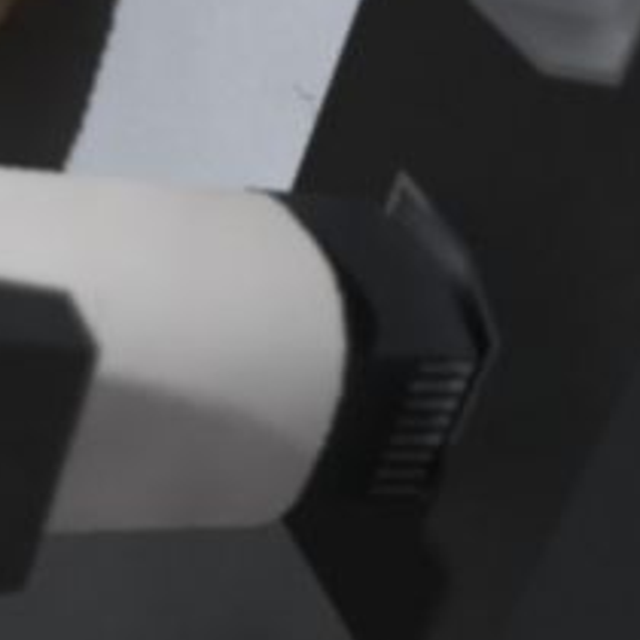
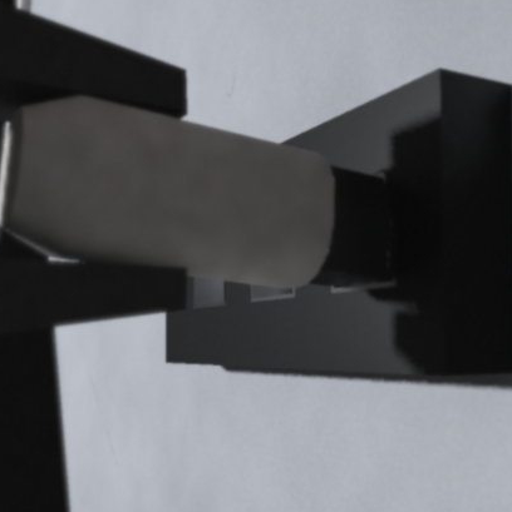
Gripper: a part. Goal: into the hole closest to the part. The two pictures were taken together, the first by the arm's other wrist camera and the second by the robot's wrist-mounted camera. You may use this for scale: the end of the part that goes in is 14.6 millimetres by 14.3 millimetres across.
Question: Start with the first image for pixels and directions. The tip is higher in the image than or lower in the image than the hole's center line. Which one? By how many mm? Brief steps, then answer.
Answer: Tip at (392, 362), hole at (408, 350)
Gap along the axis ≈ 0.8 mm
Pushed straight in, it lands at (402, 363)
Its miss has a component of 13.2 px down in the image
Scale that way ≈ 16.29 px/mm
Offset = 13.2 / 16.29 = 0.8 mm
Final answer: Lower, 0.8 mm

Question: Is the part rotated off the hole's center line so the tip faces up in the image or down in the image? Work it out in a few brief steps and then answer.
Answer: Tip at (392, 362)
10 mm back along its center line: (254, 358)
If it were straight, that would be at (248, 349)
The difference has a component of 8.1 px down in the image
At about 17.11 px/mm, that's 8.1 / 17.11 = 0.5 mm
Its tail end leans asin(0.5 / 10) = 3° that way, so its tip points up in the image
Final answer: Up

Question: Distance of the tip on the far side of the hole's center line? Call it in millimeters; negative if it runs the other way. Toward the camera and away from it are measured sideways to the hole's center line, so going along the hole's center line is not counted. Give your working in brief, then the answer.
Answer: The first image: tip at (392, 362), hole at (408, 350)
The second image: tip at (360, 233), hole at (361, 234)
Let g be the gap along the axis, d the offset away from the first image's camera, and s the offset downward in the first image
s ≈ 0.8 mm
In the first image it looks 0.9 mm out along the axis: 0.84 g + 0.54 d = 0.9
In the second image it looks 0.1 mm out along the axis: 0.83 g - 0.37 d - 0.43 s = 0.1
Solving: g = 0.8 mm, d = 0.5 mm
Final answer: 0.5

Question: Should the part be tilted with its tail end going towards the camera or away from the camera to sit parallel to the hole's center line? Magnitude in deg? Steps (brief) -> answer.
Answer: Tip at (392, 362)
10 mm back along its center line: (254, 358)
If it were straight, that would be at (248, 349)
The difference has a component of 5.9 px towards the camera
At about 7.95 px/mm, that's 5.9 / 7.95 = 0.7 mm
Its tail end leans asin(0.7 / 10) = 4° that way, so its tip points away from the camera
Final answer: Away, 4 deg

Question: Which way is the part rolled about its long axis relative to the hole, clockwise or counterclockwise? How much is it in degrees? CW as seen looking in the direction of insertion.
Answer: 0 deg
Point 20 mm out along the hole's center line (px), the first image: (109, 322)
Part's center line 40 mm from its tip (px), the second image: (75, 180)
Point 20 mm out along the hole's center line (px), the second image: (234, 224)
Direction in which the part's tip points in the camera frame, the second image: [0.85, 0.10, 0.52]
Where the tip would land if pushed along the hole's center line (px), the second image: (365, 233)

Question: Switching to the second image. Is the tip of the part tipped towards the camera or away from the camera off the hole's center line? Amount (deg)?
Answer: Towards, 1 deg

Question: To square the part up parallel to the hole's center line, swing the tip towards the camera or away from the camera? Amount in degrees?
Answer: Away, 1 deg
